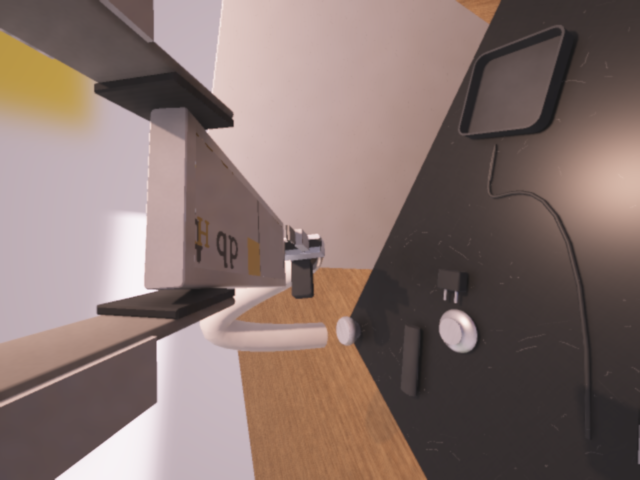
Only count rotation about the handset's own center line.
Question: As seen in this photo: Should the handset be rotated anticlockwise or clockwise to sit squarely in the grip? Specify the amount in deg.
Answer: 4° clockwise
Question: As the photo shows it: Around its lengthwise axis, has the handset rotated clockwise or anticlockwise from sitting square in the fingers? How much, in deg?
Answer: 4° anticlockwise
